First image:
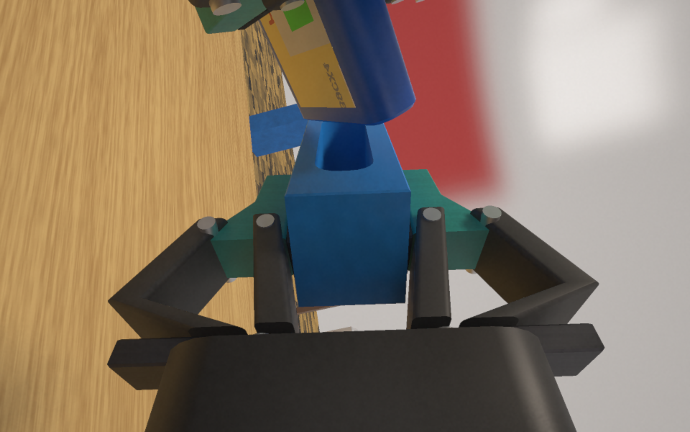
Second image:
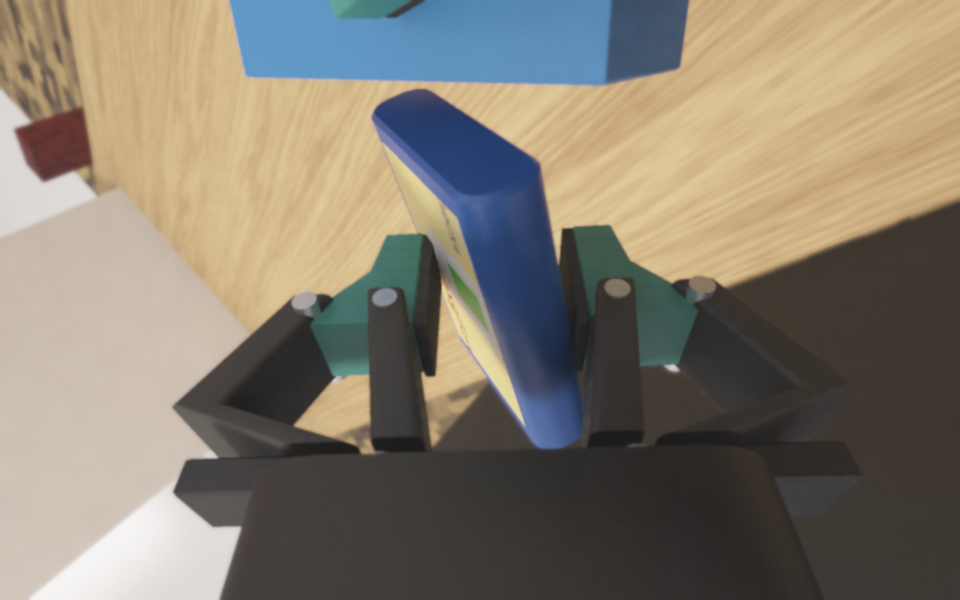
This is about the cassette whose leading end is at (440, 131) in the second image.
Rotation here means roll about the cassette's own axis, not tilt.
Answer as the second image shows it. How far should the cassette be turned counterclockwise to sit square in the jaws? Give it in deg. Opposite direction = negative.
-27
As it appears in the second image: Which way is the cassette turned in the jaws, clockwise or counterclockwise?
Counterclockwise
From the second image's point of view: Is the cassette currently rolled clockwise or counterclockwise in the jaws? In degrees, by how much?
Counterclockwise, 27°
